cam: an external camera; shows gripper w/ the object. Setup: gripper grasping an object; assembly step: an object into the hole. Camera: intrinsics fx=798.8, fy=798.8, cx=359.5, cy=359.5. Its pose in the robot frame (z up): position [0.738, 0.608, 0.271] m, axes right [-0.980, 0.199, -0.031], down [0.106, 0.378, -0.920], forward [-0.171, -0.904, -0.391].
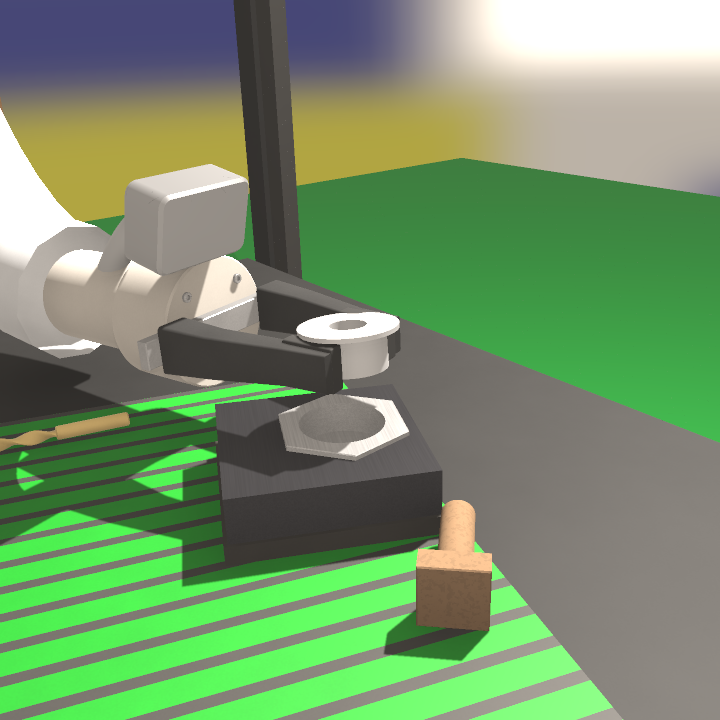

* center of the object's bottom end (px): (351, 367)
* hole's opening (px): (342, 421)
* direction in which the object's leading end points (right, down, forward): [0.08, 0.95, 0.30]
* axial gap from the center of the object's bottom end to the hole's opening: 24 mm
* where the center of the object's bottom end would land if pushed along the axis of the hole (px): (353, 416)

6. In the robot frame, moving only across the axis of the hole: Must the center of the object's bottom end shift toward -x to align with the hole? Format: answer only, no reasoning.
no

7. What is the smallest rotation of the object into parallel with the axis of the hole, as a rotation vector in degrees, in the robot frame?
[-6, -1, 0]

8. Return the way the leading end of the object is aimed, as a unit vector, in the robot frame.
[-0.03, 0.11, -0.99]

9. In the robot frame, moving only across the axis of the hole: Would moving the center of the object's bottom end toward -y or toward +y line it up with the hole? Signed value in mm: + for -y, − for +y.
-4

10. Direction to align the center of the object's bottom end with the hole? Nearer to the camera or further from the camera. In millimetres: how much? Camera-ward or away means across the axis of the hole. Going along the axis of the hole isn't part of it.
5 mm nearer

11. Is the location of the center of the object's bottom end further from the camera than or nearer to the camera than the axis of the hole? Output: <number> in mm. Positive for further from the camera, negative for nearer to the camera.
+5

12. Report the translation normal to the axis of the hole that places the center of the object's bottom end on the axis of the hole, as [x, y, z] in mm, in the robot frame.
[5.8, 3.7, 0.0]

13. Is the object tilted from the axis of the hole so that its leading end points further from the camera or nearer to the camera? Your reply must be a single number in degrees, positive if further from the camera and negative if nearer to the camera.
-5.8

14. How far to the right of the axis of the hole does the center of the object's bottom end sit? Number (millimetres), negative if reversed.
+5
